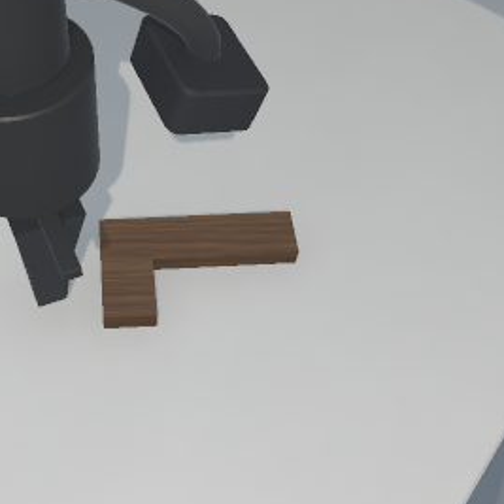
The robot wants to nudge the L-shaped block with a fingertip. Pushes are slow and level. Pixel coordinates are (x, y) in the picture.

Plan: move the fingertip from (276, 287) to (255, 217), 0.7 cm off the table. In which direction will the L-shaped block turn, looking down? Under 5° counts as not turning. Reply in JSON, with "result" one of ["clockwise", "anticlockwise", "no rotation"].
{"result": "anticlockwise"}
